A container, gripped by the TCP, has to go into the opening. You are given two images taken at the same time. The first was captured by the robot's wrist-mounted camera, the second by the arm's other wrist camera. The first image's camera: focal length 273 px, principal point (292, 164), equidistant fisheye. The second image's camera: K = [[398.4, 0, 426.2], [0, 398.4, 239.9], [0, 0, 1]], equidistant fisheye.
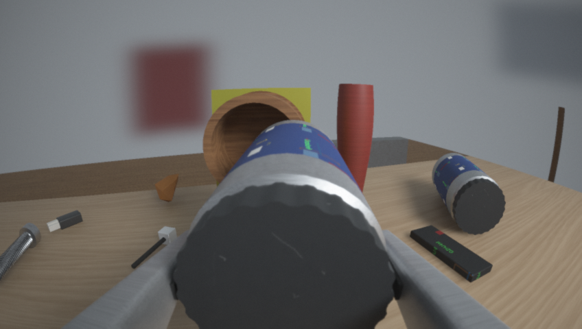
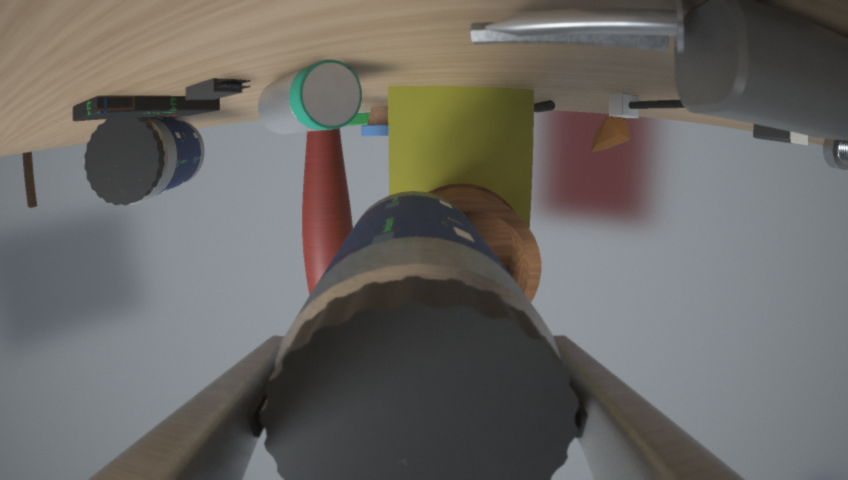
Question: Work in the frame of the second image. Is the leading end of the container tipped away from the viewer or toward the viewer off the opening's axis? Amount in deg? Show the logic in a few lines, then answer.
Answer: If it were straight, the container would be seen about 17° from end-on
It's seen about 16° from end-on
Its rear end leans 17 - 16 = 1° toward the viewer, so its leading end points away from the viewer
Answer: 1° away
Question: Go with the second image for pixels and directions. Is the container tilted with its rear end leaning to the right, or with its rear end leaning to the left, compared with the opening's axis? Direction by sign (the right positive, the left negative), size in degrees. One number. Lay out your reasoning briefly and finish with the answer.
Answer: Leading end at (413, 255)
50 mm back along its center line: (414, 293)
If it were straight, that would be at (410, 296)
The difference has a component of 4.9 px to the right
At about 2.79 px/mm, that's 4.9 / 2.79 = 1.8 mm
Its rear end leans asin(1.8 / 50) = 2° that way, so its leading end points to the left
Answer: 2
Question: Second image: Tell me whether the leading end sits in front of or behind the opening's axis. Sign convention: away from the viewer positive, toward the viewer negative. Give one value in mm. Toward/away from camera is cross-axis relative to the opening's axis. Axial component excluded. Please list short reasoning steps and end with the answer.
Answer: The second image: leading end at (413, 255), opening at (468, 273)
The first image: leading end at (293, 164), opening at (254, 147)
Let g be the gap along the axis, d the offset away from the second image's camera, and s the offset to the right in the second image
s ≈ -25.3 mm
In the second image it looks -16.2 mm out along the axis: 0.35 g + 0.92 d + 0.17 s = -16.2
In the first image it looks -4.6 mm out along the axis: 0.24 g - 0.72 d + 0.65 s = -4.6
Solving: g = 4.9 mm, d = -14.8 mm
Answer: -14.8
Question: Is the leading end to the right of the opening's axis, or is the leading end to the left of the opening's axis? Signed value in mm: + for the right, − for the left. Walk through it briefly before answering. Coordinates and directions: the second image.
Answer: Leading end at (413, 255), opening at (468, 273)
Gap along the axis ≈ 4.5 mm
Pushed straight in, it lands at (413, 252)
Its miss has a component of 51.4 px to the left
Scale that way ≈ 2.03 px/mm
Offset = 51.4 / 2.03 = 25.3 mm
Answer: -25.3
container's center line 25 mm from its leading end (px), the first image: (292, 176)
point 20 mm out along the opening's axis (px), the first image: (250, 154)
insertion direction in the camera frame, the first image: [-0.01, -0.26, 0.97]
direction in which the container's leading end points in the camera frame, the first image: [0.02, -0.28, 0.96]
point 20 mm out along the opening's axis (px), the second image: (473, 288)
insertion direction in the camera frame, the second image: [-0.01, -0.26, 0.97]
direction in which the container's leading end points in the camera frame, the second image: [-0.04, -0.24, 0.97]
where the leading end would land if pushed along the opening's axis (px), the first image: (293, 163)
